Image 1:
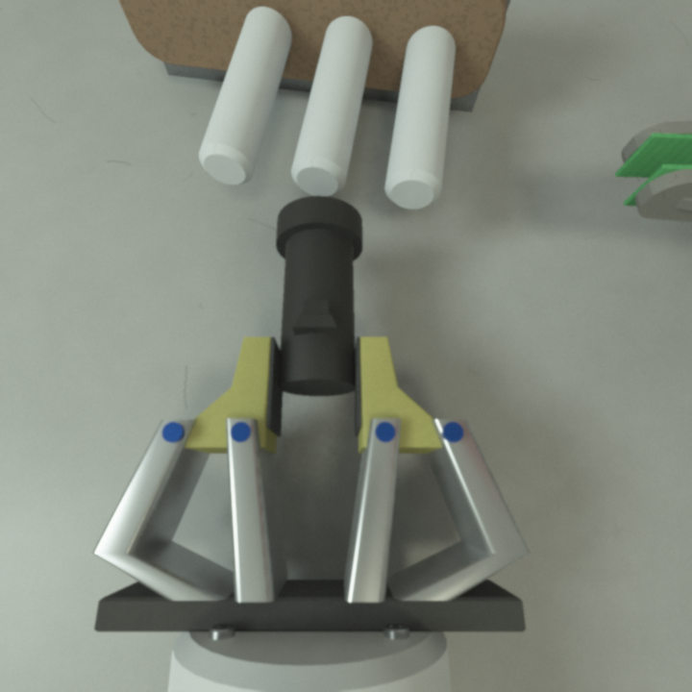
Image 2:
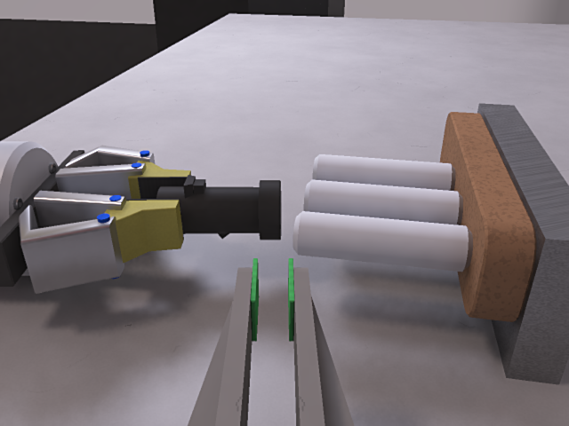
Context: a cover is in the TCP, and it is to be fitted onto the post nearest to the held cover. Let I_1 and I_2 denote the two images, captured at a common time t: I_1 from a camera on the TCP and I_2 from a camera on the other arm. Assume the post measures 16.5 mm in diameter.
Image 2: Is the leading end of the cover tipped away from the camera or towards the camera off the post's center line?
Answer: away
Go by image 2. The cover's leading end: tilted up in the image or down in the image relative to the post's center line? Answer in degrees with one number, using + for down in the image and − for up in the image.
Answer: -5
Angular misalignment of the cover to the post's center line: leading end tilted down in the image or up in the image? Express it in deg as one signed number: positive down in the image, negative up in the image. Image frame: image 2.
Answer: -5
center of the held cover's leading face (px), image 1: [320, 222]
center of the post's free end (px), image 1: [317, 182]
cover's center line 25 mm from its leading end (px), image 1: [318, 298]
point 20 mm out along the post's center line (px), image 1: [304, 239]
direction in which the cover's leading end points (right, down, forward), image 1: [0.00, -0.95, 0.32]
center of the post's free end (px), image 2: [305, 198]
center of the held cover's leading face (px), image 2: [280, 210]
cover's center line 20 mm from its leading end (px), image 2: [233, 210]
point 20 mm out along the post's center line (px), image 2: [259, 194]
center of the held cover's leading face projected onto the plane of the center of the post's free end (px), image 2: [304, 212]
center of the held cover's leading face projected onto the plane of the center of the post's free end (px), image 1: [325, 195]
